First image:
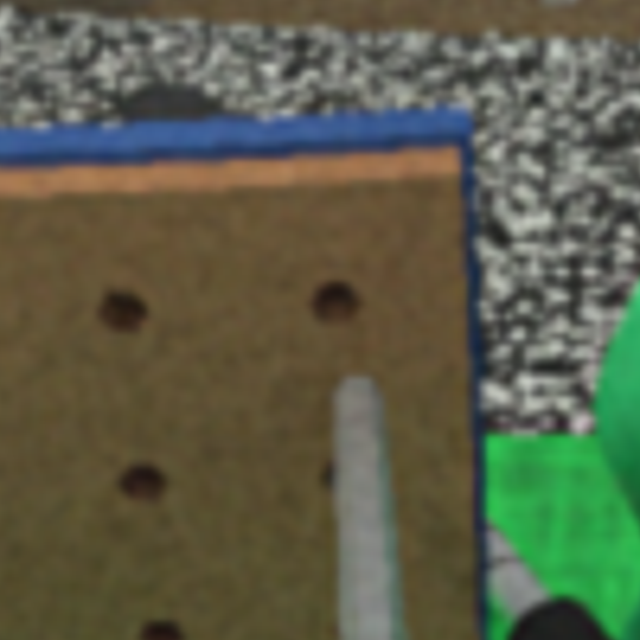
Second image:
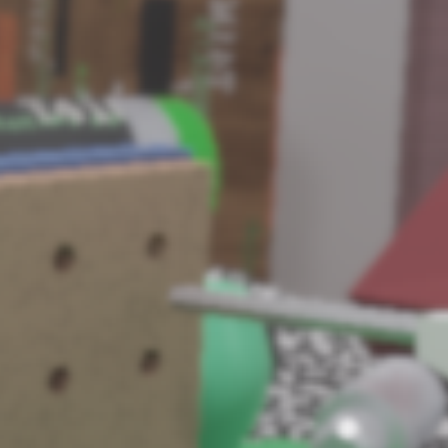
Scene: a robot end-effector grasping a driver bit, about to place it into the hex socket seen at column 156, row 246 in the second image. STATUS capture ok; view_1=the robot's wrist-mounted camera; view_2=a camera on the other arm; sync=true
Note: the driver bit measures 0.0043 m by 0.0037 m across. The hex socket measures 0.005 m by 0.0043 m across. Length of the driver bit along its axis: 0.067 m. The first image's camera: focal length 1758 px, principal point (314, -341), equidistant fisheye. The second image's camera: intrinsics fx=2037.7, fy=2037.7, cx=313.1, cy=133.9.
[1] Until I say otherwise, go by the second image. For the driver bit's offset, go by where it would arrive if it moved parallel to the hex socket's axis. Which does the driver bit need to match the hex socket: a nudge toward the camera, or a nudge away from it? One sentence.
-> It needs a nudge toward the camera.
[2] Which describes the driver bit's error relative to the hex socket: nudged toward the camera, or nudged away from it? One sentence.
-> It's nudged away from the camera.
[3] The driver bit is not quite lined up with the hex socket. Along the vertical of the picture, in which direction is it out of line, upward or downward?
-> Downward
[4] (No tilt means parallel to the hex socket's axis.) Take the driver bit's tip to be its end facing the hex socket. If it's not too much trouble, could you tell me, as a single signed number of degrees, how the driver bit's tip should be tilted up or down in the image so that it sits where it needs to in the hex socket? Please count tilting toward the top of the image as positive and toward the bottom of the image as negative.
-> +4.8°
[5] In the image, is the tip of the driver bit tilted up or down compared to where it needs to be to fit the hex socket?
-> down
